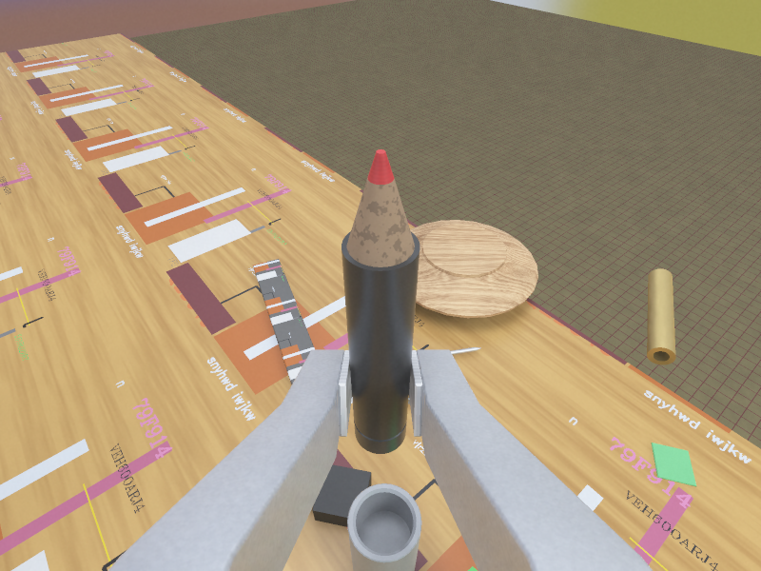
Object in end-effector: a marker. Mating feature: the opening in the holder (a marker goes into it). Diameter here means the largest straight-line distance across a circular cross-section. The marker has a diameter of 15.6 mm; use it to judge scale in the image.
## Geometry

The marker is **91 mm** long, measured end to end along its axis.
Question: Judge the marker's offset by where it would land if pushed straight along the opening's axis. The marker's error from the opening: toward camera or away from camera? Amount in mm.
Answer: Away from camera, 1.2 mm.
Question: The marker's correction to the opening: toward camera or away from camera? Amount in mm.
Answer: Toward camera, 1.2 mm.
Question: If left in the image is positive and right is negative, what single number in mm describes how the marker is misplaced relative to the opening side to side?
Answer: +1.7 mm
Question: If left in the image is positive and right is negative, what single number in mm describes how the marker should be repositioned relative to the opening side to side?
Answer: -1.7 mm
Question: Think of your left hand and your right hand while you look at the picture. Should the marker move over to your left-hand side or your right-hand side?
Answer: It should move over to the right-hand side.
